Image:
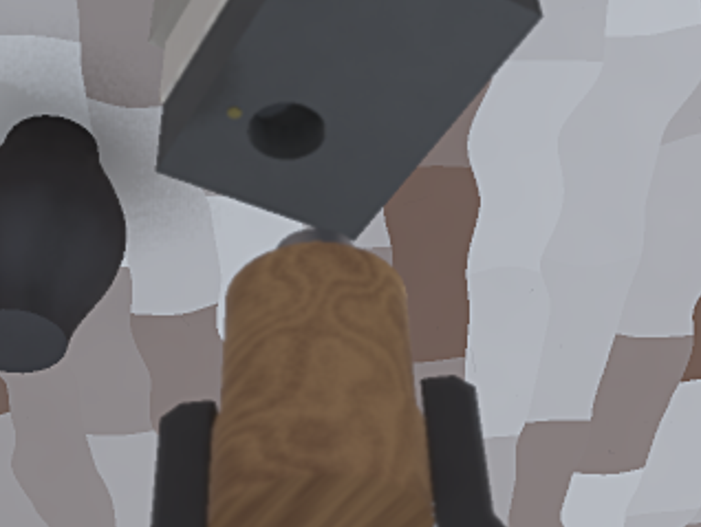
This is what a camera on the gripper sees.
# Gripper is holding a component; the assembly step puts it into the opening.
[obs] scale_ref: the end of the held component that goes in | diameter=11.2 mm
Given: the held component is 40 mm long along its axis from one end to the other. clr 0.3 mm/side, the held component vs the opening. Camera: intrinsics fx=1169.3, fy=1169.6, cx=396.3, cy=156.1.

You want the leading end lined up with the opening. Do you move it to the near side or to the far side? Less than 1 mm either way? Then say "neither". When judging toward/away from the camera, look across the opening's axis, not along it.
Far side
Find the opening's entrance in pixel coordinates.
(286, 131)
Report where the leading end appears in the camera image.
(315, 255)
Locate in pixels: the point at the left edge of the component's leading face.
(274, 256)
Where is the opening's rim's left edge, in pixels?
(247, 132)
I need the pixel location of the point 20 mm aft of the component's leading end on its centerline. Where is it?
(318, 381)
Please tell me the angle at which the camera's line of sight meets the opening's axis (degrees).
42.9
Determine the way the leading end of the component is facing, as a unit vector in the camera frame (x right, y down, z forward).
[-0.07, -0.70, 0.71]
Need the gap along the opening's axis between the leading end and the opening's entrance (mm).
28
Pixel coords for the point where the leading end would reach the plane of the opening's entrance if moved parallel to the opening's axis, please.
(311, 112)
